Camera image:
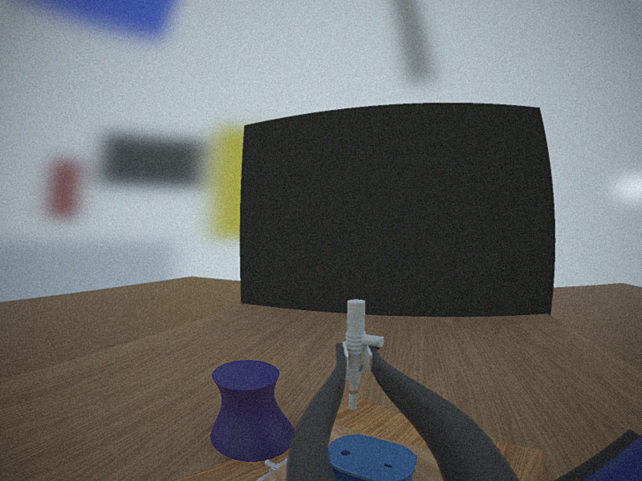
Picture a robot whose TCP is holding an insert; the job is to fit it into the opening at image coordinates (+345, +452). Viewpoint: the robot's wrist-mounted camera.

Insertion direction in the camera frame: [0.00, 1.00, 0.00]
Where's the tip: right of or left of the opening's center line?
Right
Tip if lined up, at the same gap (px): (347, 420)
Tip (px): (352, 408)
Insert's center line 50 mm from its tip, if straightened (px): (356, 317)
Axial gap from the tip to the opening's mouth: 22.8 mm
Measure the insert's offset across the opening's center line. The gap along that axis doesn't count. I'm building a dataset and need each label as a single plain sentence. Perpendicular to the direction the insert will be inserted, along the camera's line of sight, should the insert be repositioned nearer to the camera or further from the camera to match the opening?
It should be repositioned nearer to the camera.
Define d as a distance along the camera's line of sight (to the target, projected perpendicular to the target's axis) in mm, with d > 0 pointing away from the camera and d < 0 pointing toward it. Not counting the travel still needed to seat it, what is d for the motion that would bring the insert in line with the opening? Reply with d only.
-11.0
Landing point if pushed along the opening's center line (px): (350, 440)
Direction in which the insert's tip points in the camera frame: [0.00, 1.00, 0.00]
